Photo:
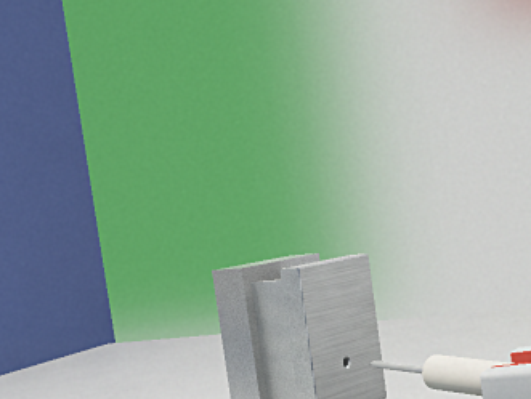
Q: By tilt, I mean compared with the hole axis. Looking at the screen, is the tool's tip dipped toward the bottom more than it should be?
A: No
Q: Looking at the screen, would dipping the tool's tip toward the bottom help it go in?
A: Yes
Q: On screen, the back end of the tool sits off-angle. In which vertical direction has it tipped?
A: Down
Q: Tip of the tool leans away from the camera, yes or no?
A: Yes
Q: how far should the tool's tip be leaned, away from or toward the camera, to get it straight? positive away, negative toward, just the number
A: -16.7°
